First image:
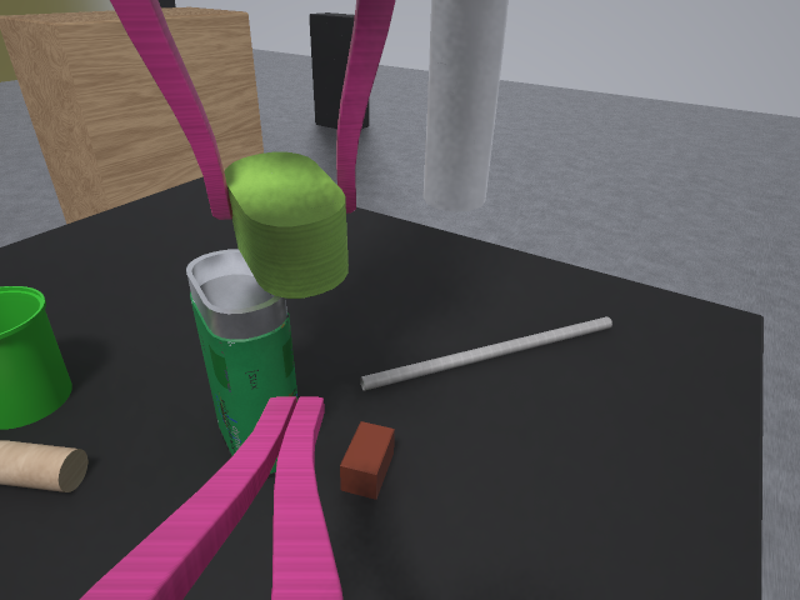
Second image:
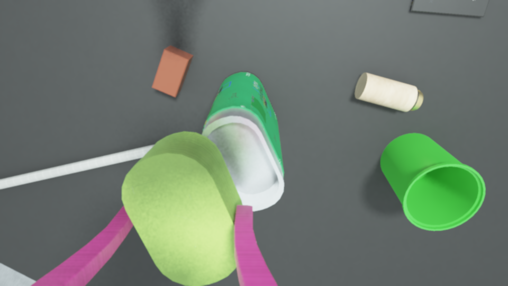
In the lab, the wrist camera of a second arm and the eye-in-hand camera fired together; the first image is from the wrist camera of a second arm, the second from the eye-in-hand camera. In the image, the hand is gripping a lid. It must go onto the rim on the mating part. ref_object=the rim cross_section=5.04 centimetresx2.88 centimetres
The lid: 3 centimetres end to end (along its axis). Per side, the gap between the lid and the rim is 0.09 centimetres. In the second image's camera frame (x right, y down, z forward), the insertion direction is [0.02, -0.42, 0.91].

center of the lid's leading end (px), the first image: [291, 254]
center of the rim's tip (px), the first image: [234, 278]
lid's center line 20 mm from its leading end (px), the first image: [285, 210]
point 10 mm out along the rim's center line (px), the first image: [230, 254]
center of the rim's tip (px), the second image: [243, 166]
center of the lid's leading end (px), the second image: [196, 189]
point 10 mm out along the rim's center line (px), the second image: [241, 177]
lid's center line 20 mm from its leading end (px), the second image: [188, 210]
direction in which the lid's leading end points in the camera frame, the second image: [0.00, -0.29, 0.96]
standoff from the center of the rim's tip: 4 mm
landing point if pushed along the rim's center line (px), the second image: [198, 185]
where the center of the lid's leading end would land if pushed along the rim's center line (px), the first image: [292, 262]
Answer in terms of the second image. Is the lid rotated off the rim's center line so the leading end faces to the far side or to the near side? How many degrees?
8° to the far side
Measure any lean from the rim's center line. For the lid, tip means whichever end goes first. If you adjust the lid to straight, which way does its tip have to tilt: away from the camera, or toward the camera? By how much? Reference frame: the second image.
Toward the camera, 8 degrees
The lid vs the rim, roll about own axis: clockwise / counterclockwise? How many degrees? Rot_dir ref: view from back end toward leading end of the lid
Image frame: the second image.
3° clockwise
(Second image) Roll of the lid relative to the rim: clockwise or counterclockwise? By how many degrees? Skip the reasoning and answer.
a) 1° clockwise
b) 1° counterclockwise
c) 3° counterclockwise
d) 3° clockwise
d
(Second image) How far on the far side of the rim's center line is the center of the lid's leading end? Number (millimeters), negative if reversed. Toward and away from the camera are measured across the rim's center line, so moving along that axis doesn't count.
15
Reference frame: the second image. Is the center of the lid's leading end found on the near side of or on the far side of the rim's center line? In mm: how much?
15 mm to the far side
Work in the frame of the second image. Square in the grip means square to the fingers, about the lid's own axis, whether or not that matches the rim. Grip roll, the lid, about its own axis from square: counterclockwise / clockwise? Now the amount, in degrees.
21° counterclockwise
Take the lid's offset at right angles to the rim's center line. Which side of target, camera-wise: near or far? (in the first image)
Far.
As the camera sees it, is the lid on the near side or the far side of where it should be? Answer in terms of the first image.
the far side
